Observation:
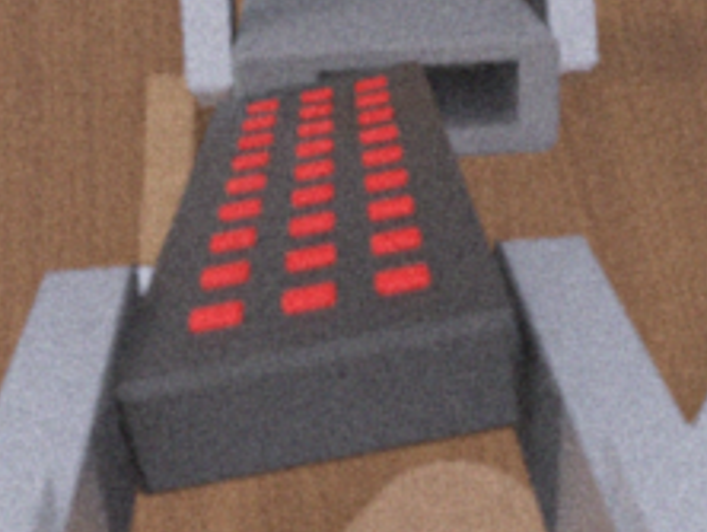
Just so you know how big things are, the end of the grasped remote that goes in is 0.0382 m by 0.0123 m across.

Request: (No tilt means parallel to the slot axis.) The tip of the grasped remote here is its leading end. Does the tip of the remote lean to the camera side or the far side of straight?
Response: It leans to the far side, by 3°.
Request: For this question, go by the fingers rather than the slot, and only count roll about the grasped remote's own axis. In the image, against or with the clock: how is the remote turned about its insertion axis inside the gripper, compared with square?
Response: against the clock
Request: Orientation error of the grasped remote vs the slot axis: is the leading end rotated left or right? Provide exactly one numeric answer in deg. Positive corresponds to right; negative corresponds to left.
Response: 1
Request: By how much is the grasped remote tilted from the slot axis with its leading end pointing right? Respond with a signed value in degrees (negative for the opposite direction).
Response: 1
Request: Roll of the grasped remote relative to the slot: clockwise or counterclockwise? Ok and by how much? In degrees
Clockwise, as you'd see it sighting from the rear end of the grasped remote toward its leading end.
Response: counterclockwise, 9°
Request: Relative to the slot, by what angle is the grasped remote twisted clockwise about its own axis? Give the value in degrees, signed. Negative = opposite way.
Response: -9
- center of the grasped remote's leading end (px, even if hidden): (325, 110)
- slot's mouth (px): (418, 98)
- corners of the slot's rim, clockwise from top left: (316, 70), (519, 58), (518, 124), (320, 136)
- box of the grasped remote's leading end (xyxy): [226, 65, 422, 154]
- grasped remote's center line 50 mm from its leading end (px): (324, 184)
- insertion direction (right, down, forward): [-0.05, -0.44, 0.89]
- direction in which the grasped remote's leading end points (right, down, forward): [-0.02, -0.39, 0.92]
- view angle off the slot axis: 16°
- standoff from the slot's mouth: 0.0060 m
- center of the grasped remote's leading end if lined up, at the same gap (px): (421, 106)
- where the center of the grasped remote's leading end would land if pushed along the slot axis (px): (324, 101)
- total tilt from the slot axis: 3°
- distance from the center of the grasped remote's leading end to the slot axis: 0.0183 m
